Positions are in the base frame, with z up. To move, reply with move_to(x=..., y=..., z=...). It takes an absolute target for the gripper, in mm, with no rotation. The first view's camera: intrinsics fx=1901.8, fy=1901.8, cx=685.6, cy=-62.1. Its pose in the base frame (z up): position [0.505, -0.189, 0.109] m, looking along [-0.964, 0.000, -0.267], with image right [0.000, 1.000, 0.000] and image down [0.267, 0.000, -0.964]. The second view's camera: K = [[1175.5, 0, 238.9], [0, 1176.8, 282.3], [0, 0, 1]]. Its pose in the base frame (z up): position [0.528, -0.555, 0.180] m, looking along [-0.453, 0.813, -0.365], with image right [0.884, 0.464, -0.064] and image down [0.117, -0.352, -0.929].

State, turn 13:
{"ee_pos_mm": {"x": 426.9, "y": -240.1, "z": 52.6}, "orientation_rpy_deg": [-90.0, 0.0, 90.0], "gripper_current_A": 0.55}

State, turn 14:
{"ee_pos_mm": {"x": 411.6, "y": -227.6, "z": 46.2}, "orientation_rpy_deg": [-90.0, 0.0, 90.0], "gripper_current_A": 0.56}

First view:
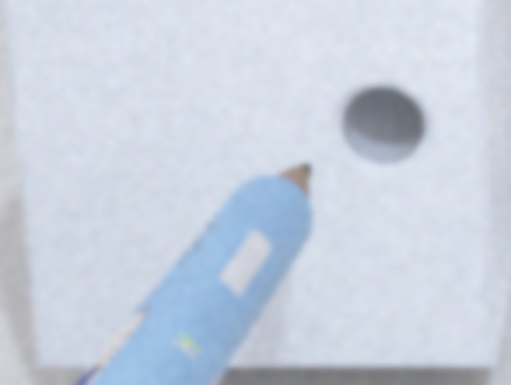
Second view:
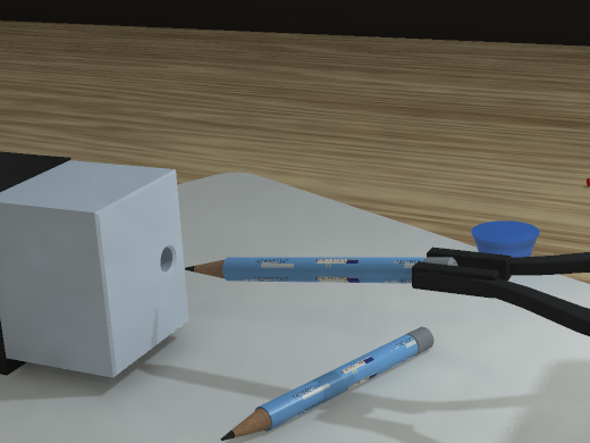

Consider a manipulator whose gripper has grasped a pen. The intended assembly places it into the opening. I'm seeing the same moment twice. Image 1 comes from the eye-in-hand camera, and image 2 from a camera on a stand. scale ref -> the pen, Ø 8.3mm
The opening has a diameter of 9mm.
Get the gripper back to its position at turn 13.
move_to(x=426.9, y=-240.1, z=52.6)

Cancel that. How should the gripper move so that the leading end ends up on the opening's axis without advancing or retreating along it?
move_to(x=411.6, y=-221.6, z=46.1)
